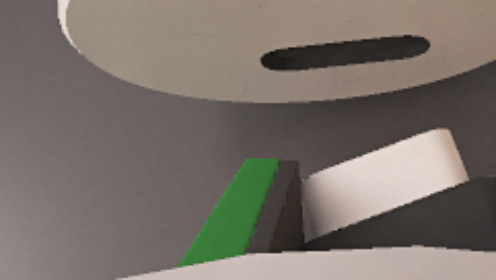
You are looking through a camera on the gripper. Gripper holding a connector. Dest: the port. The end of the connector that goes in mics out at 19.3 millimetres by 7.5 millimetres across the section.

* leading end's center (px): (374, 158)
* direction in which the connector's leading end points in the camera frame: [-0.36, -0.91, 0.20]
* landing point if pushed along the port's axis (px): (365, 71)
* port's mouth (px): (344, 53)
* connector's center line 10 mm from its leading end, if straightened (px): (382, 241)
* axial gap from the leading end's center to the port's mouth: 11.1 mm
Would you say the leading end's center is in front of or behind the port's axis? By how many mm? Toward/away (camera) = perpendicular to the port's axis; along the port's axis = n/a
behind, 6.9 mm
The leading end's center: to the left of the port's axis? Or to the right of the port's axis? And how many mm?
right, 2.3 mm
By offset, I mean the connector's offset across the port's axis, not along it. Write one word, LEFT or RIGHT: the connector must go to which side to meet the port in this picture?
LEFT
